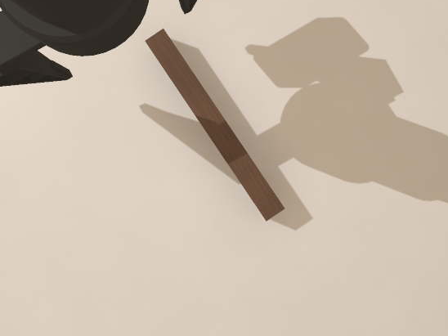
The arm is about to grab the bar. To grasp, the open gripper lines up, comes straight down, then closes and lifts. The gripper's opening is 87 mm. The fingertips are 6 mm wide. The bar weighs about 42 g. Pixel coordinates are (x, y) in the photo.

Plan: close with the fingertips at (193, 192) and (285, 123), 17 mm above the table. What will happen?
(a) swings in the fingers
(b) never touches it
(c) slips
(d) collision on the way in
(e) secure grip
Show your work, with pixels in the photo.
Way in: clear.
The fingers overlap it by 10 mm from their tips.
Width at the pads: 15 mm
Once gripped, the pads press on it head-on.
Weight: about 42 g
Center of mass: (214, 125), 31 mm horizontally from the middle of where it's gripped
The pads can hold that.
Answer: e
